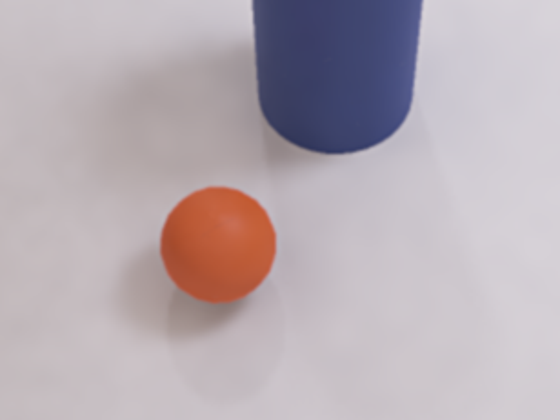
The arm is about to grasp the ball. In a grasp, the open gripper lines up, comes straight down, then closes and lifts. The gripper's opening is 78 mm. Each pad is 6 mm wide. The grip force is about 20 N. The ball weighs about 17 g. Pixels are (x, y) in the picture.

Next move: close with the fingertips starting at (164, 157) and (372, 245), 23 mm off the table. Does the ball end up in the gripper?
No.
